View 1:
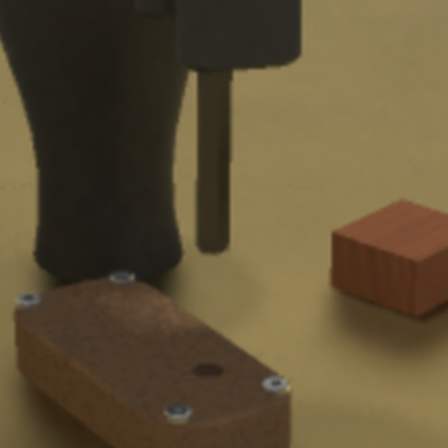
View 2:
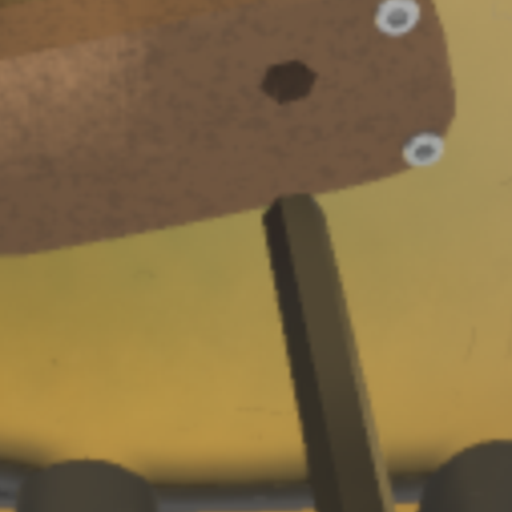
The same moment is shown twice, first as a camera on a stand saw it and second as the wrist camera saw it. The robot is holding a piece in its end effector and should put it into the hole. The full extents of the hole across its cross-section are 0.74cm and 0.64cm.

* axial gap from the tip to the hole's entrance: 25.3 mm
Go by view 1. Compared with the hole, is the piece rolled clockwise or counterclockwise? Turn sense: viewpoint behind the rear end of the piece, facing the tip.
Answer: clockwise
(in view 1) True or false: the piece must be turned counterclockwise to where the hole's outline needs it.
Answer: True
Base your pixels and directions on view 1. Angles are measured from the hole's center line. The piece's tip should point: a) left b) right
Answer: b
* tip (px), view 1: (212, 249)
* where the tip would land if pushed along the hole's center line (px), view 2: (269, 69)
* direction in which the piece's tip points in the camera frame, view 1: [-0.07, 0.83, 0.55]
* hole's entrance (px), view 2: (288, 82)
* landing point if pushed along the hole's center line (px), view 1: (214, 364)
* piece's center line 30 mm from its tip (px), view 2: (339, 430)
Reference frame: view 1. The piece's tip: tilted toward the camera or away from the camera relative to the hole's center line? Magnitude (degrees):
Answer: away, 2 degrees
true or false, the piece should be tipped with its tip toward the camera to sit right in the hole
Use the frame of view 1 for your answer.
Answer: true
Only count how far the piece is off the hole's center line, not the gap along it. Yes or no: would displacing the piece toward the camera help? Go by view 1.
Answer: Yes
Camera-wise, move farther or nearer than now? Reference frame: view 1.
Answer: Nearer
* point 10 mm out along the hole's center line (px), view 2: (297, 134)
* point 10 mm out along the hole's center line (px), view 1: (207, 325)
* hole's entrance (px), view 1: (208, 370)
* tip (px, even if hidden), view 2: (292, 212)
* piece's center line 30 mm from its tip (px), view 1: (214, 105)
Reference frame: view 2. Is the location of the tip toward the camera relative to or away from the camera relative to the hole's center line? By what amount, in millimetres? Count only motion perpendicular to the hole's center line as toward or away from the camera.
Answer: toward, 2.4 mm
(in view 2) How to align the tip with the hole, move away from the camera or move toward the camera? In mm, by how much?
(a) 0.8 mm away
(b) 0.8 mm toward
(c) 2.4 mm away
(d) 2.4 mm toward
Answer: c
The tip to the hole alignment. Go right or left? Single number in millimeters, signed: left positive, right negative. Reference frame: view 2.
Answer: -2.0
